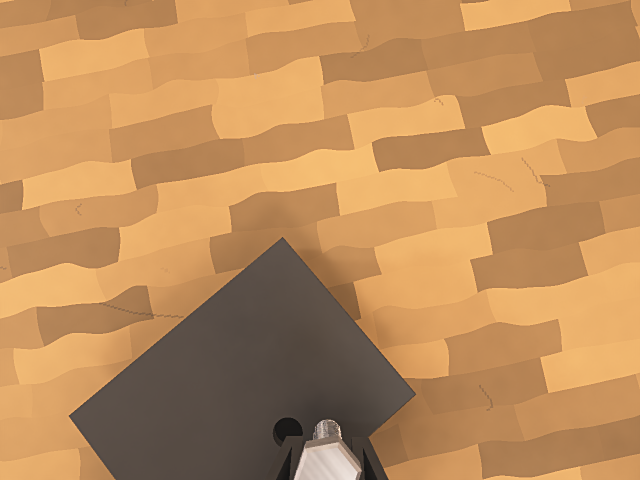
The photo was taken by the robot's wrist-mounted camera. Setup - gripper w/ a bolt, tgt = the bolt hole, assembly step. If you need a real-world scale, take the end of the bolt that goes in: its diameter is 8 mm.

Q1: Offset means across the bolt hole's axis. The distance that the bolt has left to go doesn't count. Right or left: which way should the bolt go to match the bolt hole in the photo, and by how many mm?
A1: Left, 11.5 mm
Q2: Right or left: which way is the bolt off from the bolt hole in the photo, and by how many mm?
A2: Right, 11.5 mm
